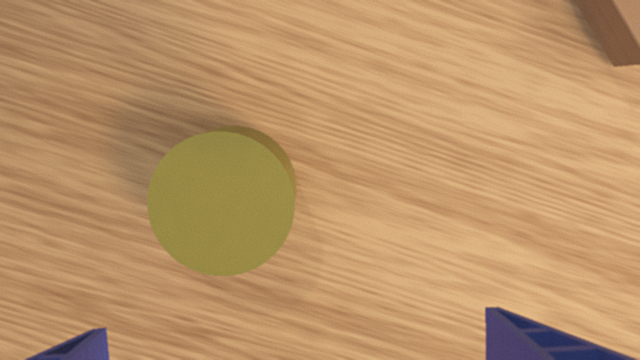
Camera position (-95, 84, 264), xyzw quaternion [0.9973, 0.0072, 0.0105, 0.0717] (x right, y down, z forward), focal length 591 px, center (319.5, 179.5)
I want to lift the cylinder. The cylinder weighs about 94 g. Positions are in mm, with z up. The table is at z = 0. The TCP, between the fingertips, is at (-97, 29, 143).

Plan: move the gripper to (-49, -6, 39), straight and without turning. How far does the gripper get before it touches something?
All the way

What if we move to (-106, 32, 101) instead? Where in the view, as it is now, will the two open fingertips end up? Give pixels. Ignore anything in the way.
(125, 288) and (409, 273)

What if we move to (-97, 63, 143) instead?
(104, 206) and (494, 186)
